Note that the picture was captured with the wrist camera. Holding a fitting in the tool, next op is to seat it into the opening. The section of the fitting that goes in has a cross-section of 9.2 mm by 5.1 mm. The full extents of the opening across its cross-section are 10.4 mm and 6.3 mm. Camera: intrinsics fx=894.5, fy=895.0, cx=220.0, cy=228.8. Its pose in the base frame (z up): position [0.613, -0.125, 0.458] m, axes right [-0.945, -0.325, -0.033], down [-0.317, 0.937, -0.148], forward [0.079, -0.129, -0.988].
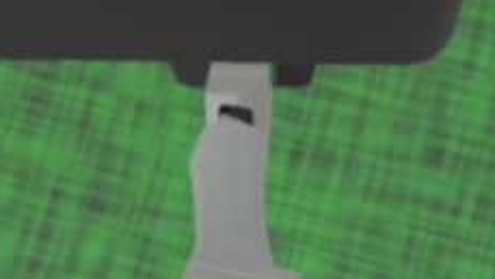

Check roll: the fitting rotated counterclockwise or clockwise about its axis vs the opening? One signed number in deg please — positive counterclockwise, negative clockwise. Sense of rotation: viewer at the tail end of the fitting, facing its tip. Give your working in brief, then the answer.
Across its tip, its midline runs from (213, 136) to (242, 142)
Matched to the opening, that would run from (213, 140) to (242, 138)
So it's rolled about 19° clockwise
Answer: -19
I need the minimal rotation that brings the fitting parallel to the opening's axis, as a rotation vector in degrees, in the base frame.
[-1, 4, -4]
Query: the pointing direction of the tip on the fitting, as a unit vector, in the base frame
[0.27, -0.68, -0.68]
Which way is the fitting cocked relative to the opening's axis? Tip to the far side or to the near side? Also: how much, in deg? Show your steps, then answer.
If it were straight, the fitting would be seen about 33° from end-on
It's seen about 33° from end-on
Its tail end leans 33 - 33 = 0°
Answer: 0°
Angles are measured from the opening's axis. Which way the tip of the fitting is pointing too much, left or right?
It points too much to the left.
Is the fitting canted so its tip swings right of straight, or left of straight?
Left
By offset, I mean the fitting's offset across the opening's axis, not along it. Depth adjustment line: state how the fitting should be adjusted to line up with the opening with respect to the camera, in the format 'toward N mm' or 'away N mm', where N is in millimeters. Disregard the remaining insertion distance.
away 5.9 mm
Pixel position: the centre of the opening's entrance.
(236, 129)
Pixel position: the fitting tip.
(227, 139)
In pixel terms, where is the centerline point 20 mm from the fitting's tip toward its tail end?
(229, 215)
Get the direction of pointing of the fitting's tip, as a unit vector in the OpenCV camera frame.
[-0.01, -0.62, 0.78]
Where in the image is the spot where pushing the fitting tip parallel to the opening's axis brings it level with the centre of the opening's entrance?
(234, 100)
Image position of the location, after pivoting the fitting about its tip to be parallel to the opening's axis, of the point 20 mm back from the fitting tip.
(215, 215)
